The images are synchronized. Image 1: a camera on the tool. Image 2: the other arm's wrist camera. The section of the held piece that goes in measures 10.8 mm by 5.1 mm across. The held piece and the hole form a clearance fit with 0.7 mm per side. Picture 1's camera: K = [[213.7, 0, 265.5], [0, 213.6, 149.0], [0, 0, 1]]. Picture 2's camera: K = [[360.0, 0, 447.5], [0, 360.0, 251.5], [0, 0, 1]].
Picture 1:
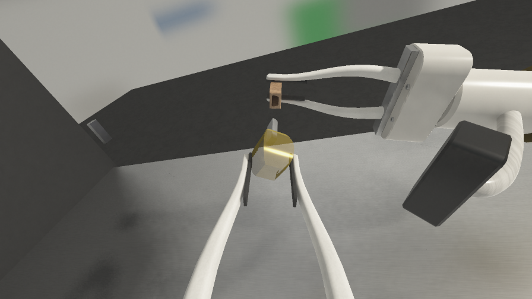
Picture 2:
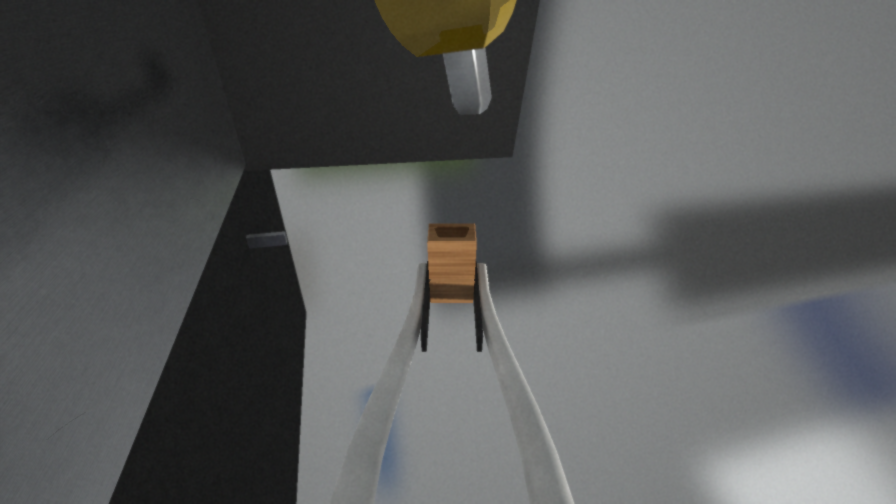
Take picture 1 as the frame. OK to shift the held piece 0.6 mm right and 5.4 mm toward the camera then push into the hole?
Not yet. That move goes the wrong way. Tilt the held piece's rear end 12° toward the camera, pivoting on its tip. Turn it 24° counterclockwise, as seen from its rear end. Shift the held piece 0.6 mm right and 5.4 mm away from the camera. Then guide it straight in.
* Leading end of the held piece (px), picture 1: (273, 121)
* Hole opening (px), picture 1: (275, 101)
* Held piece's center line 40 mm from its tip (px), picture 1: (270, 165)
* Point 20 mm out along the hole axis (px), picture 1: (274, 112)
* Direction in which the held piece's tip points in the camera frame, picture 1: [0.06, -0.81, 0.58]
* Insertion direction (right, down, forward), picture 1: [0.07, -0.68, 0.73]
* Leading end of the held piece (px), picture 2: (471, 111)
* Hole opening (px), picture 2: (451, 231)
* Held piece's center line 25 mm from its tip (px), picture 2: (453, 4)
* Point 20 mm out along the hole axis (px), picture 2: (451, 181)
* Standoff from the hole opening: 41.3 mm
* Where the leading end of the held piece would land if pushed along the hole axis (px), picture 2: (467, 231)
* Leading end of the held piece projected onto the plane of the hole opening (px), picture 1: (274, 95)
